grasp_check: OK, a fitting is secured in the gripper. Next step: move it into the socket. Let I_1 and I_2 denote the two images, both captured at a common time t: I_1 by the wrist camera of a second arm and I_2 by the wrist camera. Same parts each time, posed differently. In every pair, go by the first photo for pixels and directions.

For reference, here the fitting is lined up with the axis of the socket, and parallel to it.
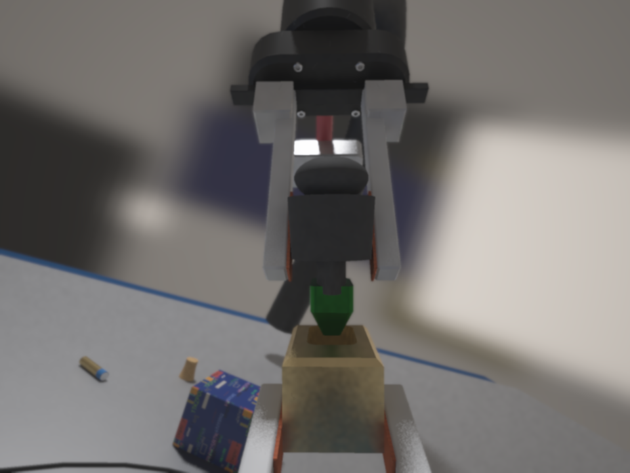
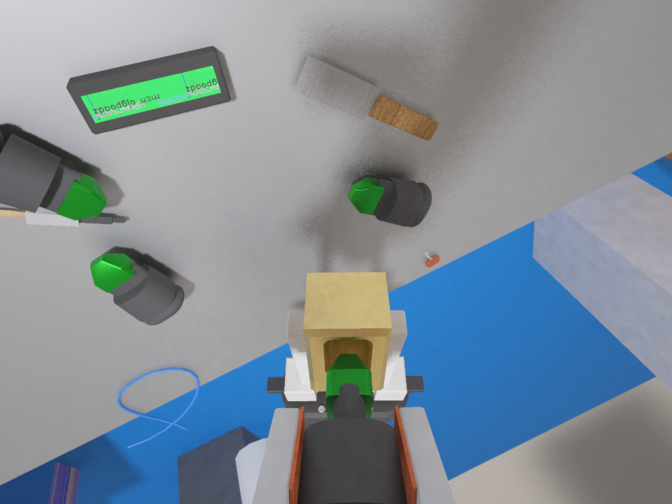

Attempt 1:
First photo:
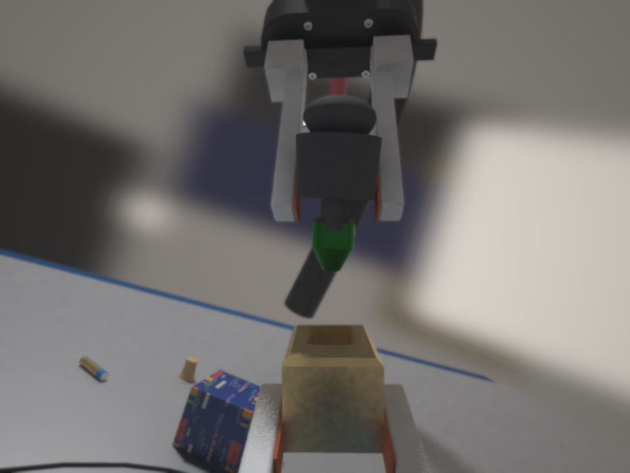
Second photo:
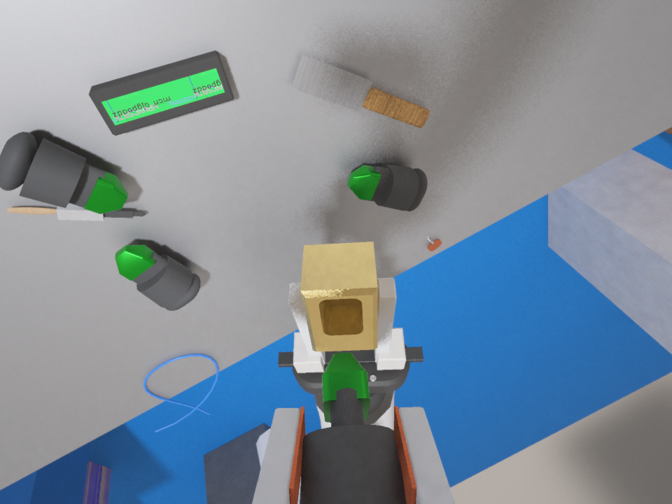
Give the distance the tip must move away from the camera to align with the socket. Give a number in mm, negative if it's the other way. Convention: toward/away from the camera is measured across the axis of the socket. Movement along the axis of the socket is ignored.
-9.5

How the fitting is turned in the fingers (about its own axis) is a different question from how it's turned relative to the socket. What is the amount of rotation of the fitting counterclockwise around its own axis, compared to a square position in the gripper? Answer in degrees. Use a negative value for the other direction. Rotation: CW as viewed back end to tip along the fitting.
0

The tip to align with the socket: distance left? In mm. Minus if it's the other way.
0.4

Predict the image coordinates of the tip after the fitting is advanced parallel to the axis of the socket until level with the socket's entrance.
[332, 328]

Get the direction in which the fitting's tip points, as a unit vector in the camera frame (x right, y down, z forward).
[-0.05, 0.99, 0.13]

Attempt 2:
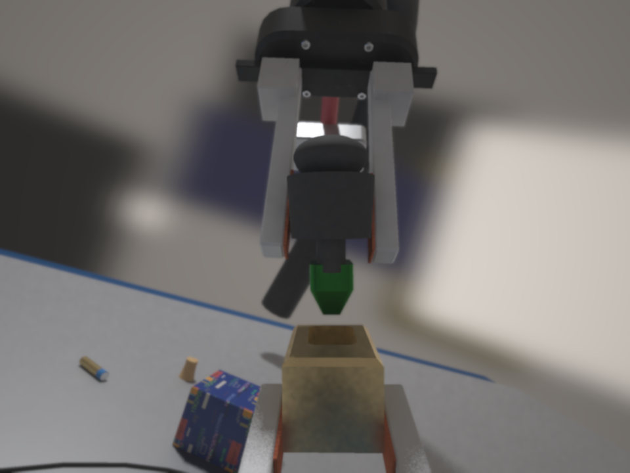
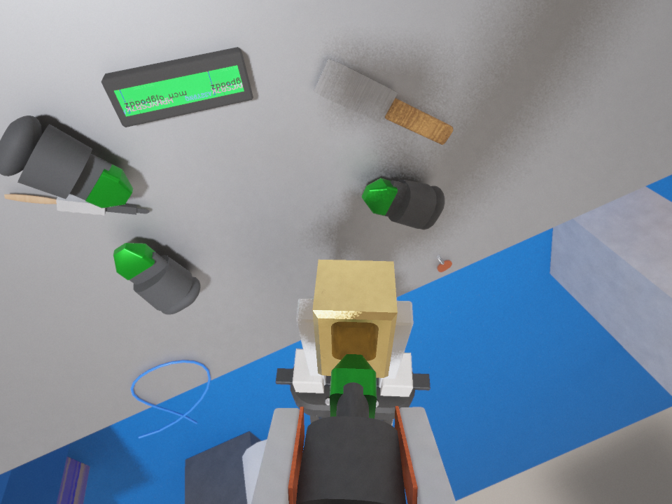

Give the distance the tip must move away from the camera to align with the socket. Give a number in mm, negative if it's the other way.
0.0

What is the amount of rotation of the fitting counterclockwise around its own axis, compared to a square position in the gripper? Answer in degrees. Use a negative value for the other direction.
0

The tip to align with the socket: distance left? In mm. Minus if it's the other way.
0.0

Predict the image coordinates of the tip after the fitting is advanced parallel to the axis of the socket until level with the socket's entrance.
[331, 334]

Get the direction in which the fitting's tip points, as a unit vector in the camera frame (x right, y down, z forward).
[0.01, 1.00, 0.02]

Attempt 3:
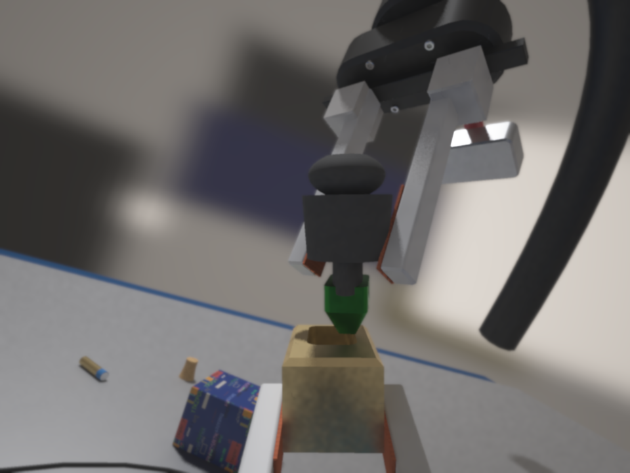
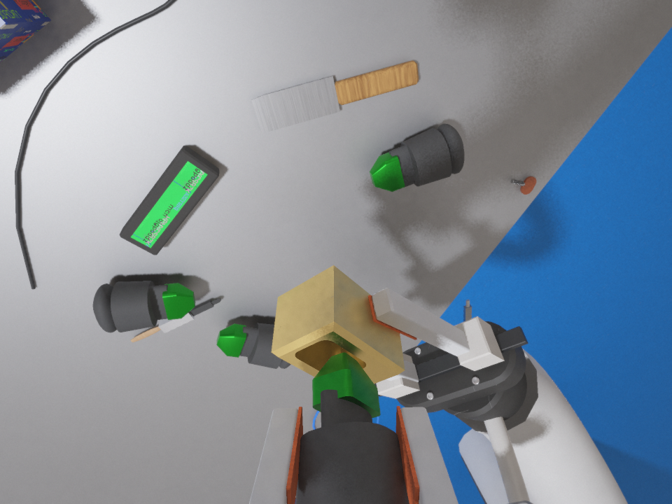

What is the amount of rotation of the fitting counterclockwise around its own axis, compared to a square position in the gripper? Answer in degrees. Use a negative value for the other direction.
31

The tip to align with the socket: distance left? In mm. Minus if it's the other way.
7.3

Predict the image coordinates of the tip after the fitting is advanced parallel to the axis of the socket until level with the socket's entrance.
[348, 334]

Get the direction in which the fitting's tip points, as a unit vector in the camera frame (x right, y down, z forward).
[0.01, 1.00, 0.09]

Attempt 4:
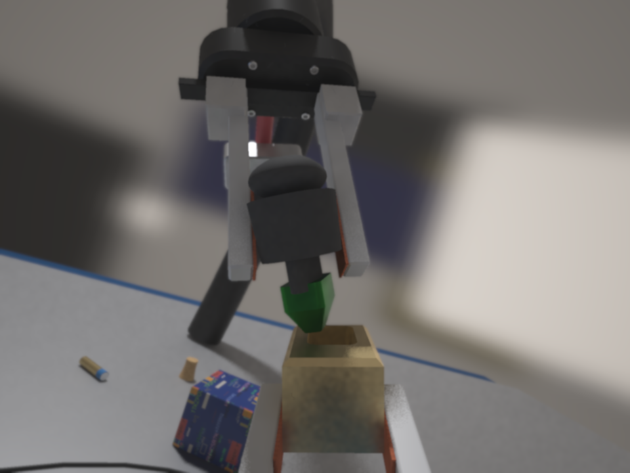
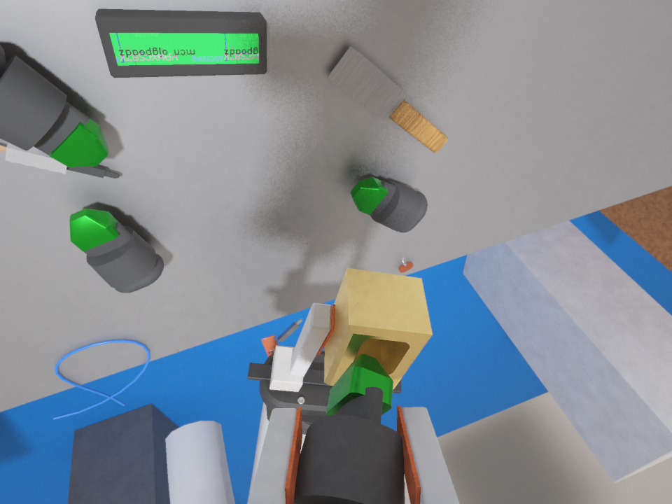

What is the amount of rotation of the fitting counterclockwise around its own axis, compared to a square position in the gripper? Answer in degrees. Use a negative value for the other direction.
-25

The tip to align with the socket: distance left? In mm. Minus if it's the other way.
-7.0

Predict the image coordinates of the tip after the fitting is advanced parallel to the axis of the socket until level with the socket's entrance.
[315, 334]

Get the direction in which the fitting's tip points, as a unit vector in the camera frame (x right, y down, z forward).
[0.17, 0.98, 0.02]
